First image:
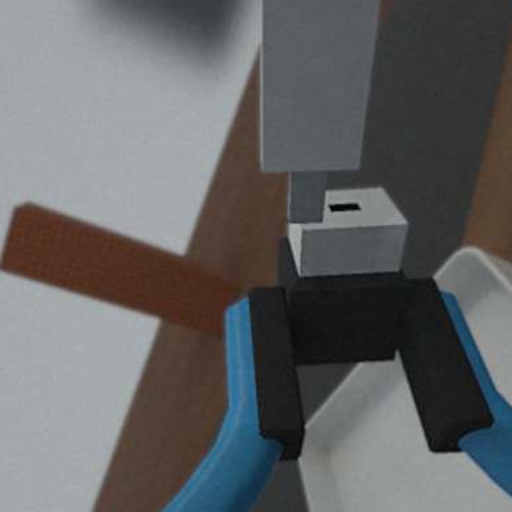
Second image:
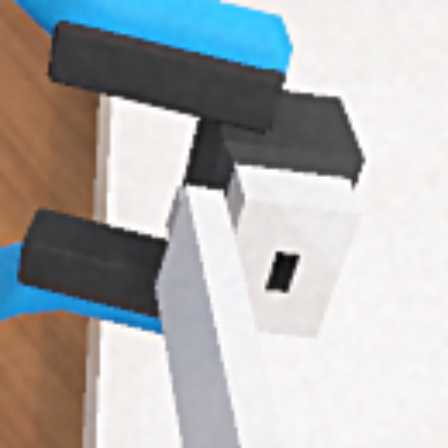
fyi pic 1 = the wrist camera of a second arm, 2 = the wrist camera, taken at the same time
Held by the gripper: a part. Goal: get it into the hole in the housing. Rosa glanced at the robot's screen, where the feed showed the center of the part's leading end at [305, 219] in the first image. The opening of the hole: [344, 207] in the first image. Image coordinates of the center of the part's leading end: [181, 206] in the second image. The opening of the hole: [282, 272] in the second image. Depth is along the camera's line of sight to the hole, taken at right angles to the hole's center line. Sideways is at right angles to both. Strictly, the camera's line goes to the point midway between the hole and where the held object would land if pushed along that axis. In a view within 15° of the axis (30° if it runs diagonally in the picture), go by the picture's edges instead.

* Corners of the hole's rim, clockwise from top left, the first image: [327, 204], [357, 202], [361, 210], [331, 212]
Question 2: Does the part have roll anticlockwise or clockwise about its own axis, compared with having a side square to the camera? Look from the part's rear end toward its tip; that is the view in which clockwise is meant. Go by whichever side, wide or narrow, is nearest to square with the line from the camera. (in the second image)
Clockwise
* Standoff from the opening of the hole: 5 mm
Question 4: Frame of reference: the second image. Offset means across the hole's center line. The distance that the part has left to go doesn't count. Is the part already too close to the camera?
Yes
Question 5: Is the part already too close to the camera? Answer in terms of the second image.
Yes
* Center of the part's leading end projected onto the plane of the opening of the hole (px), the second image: [176, 180]
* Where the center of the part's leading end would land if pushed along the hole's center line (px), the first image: [302, 258]
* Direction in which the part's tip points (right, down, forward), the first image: [0.05, 0.79, 0.61]
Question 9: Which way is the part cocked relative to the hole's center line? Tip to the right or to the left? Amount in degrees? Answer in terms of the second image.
Right, 0.2 degrees
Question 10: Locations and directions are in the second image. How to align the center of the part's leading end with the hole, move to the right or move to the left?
Right
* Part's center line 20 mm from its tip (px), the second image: [205, 327]
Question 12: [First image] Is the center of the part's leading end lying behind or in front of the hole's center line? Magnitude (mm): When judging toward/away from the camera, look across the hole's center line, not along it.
In front, 15 mm
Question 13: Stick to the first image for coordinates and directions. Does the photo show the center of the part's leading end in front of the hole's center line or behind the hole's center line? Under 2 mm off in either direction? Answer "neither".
In front
